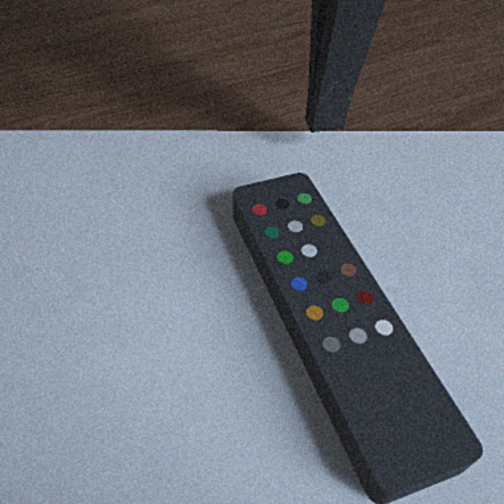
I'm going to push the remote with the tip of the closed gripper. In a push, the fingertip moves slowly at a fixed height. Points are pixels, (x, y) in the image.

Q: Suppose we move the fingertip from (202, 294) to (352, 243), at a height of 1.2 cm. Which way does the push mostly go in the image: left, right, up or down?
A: right

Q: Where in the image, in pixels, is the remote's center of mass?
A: (333, 308)

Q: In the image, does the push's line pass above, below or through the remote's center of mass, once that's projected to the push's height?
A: Above it

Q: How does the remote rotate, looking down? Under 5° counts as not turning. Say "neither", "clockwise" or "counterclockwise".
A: clockwise
